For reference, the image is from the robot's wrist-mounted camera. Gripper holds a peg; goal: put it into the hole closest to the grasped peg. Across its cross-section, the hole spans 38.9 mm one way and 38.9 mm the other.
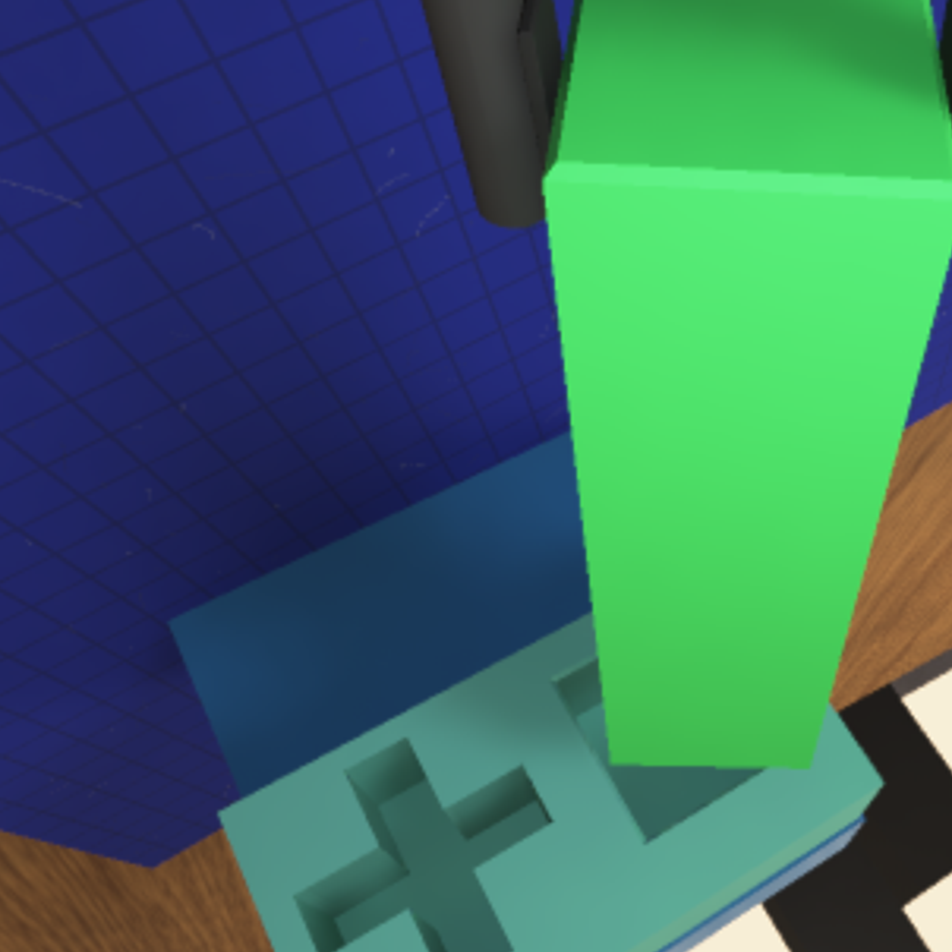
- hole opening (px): [679, 709]
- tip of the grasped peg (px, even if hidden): [712, 678]
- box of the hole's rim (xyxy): [555, 595, 804, 838]
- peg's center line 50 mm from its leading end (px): [722, 543]
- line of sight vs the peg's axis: 26°
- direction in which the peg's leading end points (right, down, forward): [-0.06, 0.58, 0.81]
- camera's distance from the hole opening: 23.8 cm
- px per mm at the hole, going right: 4.7
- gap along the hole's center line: 16.3 mm
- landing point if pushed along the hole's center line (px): [709, 704]
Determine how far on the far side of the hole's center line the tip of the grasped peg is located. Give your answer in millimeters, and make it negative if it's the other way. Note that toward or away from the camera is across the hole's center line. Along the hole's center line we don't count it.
1.9
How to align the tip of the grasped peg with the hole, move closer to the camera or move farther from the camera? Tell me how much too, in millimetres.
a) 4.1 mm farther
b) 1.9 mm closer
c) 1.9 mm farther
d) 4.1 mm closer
b
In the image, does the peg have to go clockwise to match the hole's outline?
No.
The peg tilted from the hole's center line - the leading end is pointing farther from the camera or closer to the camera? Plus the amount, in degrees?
closer, 7°
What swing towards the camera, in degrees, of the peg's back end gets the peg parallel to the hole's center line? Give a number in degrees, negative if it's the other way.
7
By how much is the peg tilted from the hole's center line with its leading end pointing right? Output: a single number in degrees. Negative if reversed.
1
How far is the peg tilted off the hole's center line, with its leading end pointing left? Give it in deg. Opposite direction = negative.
-1
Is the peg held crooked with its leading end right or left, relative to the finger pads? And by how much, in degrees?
left, 3°
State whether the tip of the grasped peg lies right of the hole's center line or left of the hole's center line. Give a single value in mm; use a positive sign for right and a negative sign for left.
6.2
